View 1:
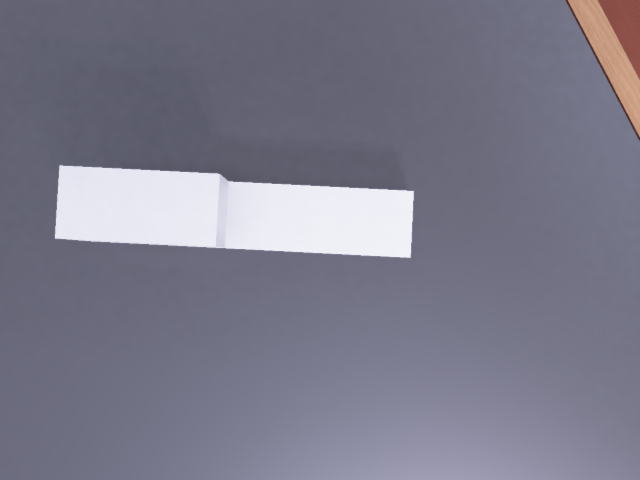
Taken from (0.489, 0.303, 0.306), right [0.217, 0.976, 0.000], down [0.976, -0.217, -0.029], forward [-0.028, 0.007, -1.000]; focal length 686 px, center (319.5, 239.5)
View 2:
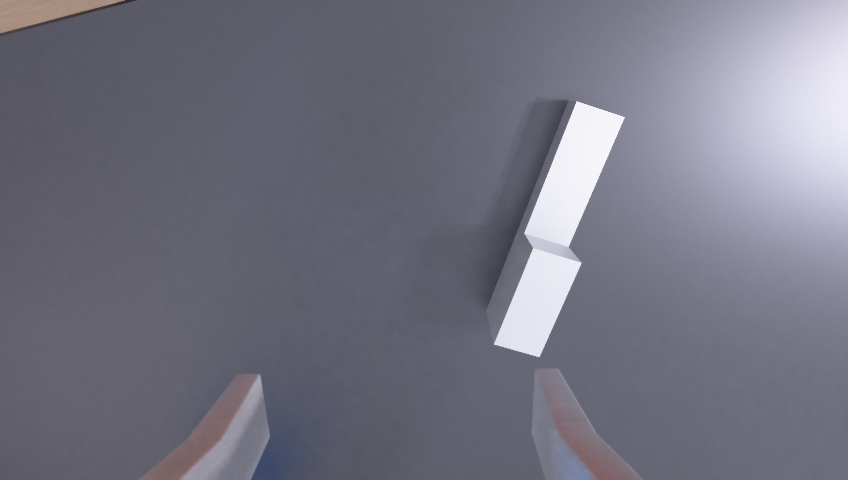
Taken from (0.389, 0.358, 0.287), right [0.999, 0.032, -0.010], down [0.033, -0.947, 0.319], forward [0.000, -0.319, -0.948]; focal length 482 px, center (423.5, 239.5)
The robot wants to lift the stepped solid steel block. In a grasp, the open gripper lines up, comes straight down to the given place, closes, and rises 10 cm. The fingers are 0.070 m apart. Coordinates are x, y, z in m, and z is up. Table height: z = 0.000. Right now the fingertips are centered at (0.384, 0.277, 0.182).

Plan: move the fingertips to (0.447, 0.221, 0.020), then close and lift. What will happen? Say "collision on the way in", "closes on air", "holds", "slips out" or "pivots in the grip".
pivots in the grip

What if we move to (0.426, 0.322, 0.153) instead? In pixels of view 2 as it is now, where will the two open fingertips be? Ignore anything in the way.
(431, 218) and (675, 212)

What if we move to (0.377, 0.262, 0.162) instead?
(268, 404) and (493, 400)

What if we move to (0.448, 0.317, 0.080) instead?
(481, 182) and (643, 178)
